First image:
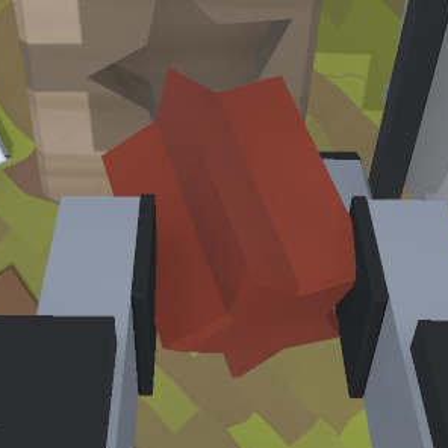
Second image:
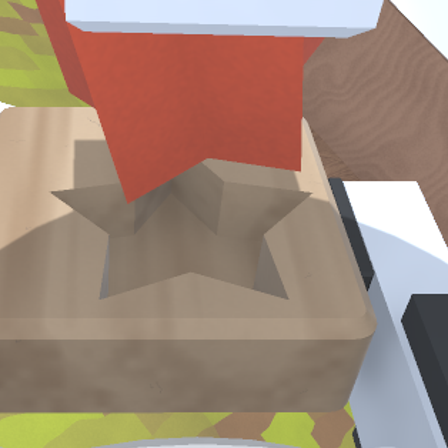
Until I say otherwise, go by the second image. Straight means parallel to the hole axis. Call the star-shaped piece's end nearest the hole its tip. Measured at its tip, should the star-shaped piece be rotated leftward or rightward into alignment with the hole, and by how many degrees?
Leftward, 10°
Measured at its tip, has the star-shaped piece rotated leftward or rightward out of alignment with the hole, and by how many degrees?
Rightward, 10°
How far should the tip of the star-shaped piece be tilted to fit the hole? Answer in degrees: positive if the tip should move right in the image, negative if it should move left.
-10°
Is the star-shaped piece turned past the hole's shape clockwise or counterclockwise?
counterclockwise
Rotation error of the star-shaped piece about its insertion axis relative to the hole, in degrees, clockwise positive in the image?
-2
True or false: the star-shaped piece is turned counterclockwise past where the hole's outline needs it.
True
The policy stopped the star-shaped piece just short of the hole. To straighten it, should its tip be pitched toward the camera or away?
Its tip should be pitched toward the camera.
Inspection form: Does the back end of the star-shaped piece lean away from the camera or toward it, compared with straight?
The back end leans 19° toward the camera.
